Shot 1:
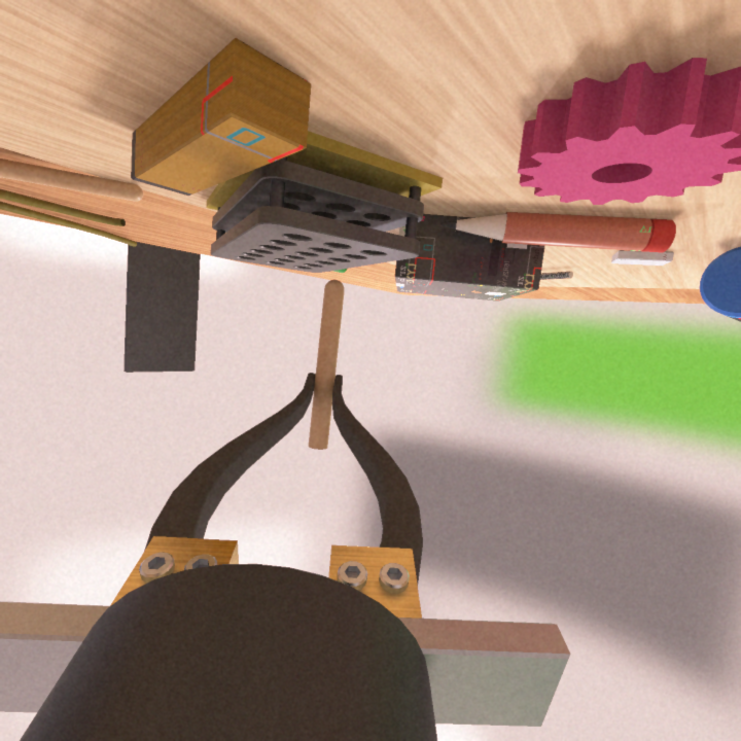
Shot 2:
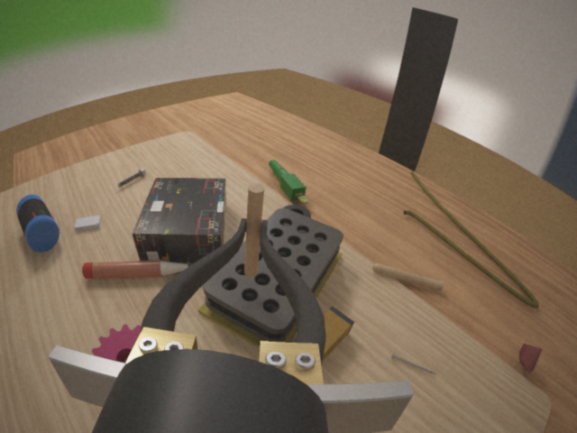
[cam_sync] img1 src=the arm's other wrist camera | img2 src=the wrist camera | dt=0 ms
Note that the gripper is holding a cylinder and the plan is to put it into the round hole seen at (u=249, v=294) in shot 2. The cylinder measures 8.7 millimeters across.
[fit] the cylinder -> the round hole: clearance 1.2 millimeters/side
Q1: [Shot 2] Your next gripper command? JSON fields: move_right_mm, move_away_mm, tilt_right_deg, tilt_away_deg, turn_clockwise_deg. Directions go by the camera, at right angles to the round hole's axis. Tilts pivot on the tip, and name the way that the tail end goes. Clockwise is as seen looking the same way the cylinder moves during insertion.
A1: {"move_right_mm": -0.4, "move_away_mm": -6.8, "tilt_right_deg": -1, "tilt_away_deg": 3, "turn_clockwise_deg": 0}
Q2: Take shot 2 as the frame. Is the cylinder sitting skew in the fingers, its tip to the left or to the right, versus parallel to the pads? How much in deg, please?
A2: 2° left
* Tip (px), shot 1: (335,279)
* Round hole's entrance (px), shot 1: (337,245)
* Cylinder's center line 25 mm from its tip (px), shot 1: (329,337)
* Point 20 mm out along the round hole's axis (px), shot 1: (333,294)
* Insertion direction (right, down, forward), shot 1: [0.10, -0.99, -0.11]
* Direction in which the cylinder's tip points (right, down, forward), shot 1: [0.11, -0.99, -0.06]
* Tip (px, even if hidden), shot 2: (250,275)
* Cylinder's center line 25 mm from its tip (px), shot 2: (252,250)
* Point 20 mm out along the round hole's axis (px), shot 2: (250,276)
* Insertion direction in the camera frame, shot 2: [-0.11, 0.79, 0.61]
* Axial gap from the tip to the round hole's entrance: 13.1 mm
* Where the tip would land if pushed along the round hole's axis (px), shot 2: (250,287)
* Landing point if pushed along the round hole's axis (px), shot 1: (338,248)
